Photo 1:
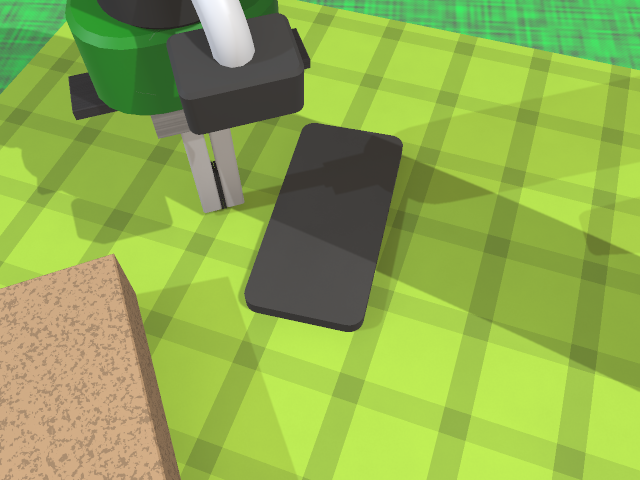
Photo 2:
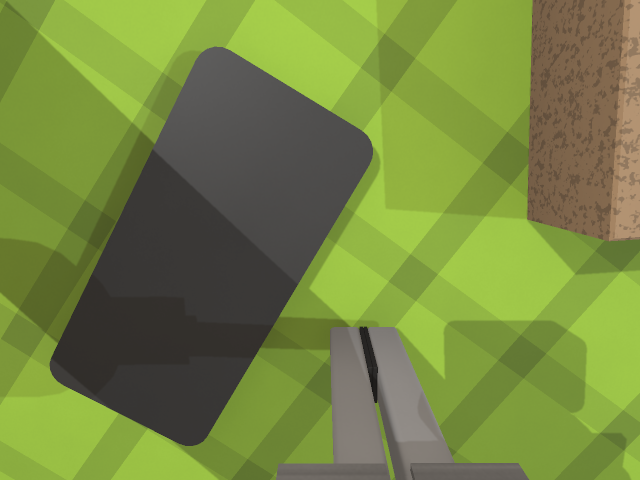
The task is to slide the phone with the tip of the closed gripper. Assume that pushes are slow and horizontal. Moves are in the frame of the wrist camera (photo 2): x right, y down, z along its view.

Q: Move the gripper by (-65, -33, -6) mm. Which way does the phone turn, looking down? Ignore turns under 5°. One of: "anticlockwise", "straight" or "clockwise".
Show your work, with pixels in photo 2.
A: The push goes from (363, 340) to (184, 252).
In photo 2, it goes mostly left.
The center of mass is at (205, 263).
The push's line passes through the center of mass.
Pushing left, through the center of mass, slides it with almost no turn.
Answer: straight
